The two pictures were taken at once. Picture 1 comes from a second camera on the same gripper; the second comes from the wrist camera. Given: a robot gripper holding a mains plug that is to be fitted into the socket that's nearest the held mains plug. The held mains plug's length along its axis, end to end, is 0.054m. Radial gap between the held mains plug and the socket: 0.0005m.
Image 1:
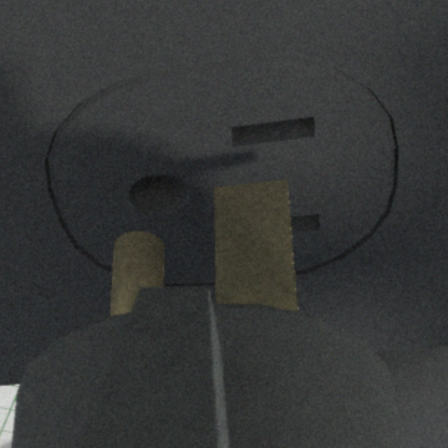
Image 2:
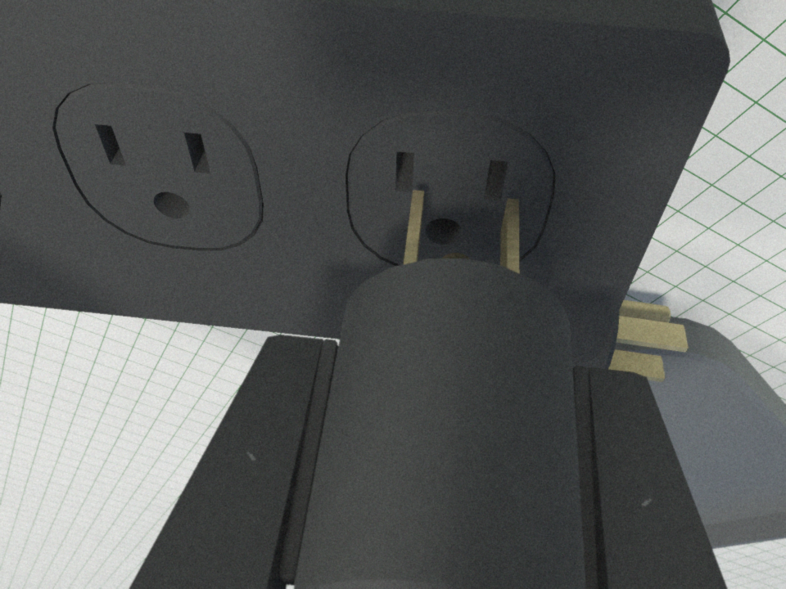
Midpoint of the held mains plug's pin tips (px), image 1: (201, 237)
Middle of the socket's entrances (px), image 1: (221, 188)
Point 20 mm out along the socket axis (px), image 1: (231, 370)
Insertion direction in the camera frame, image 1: [0.01, -0.83, 0.56]
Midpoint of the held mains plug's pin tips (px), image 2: (459, 234)
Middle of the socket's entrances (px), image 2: (446, 203)
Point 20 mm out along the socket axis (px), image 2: (436, 312)
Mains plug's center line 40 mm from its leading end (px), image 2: (442, 504)
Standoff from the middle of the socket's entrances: 3.7 mm
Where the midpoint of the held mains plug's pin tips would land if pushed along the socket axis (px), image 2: (461, 216)
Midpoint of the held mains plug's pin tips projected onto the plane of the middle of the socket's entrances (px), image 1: (200, 207)
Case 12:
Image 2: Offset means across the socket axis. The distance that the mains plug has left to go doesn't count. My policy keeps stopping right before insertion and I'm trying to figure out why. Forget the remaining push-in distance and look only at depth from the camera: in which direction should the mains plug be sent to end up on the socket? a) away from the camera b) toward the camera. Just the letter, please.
b
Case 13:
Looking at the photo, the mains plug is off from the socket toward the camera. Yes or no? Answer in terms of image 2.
No
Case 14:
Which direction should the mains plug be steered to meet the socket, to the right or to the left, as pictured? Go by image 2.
It should be steered to the left.
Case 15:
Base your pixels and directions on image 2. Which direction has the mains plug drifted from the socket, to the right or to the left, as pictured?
It has drifted to the right.
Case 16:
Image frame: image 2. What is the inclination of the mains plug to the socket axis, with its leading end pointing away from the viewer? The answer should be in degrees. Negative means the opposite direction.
-1
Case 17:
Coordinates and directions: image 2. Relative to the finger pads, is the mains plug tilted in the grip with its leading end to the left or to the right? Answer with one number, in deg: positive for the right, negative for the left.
0
